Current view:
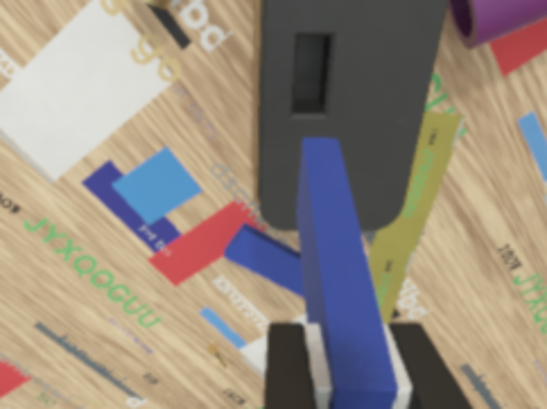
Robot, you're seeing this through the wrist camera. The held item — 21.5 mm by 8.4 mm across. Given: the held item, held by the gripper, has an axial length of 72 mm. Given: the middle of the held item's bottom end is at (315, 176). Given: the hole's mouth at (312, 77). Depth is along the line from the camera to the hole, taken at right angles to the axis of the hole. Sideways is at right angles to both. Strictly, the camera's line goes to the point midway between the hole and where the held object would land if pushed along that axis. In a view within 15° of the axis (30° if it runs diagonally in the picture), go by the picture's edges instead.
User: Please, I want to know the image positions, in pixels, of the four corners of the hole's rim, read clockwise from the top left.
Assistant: (299, 36), (332, 36), (324, 115), (294, 115)
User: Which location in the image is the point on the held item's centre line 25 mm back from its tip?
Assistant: (325, 236)
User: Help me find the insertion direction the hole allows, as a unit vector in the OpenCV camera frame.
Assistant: [0.00, -0.59, 0.80]
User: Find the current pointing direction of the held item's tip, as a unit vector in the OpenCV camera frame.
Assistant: [0.03, -0.66, 0.75]
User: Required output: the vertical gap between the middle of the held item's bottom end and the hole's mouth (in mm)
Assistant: 38.4
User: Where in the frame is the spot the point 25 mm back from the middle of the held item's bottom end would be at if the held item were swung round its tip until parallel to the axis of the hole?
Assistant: (329, 228)
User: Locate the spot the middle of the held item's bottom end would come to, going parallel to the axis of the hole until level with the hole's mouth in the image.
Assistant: (301, 123)
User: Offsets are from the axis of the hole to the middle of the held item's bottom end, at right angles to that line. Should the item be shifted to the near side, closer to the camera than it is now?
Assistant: Yes
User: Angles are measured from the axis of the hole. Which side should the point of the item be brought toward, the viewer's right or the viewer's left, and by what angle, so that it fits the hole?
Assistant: The viewer's left, 3°
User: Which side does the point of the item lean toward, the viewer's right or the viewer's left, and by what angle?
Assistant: The viewer's right, 3°
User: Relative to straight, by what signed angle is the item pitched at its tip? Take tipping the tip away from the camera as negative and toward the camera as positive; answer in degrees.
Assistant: +4°
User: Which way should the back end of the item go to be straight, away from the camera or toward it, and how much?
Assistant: Toward the camera, 4 degrees.
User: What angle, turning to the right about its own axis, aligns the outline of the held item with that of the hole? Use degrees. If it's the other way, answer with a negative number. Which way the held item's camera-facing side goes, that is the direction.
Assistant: 0
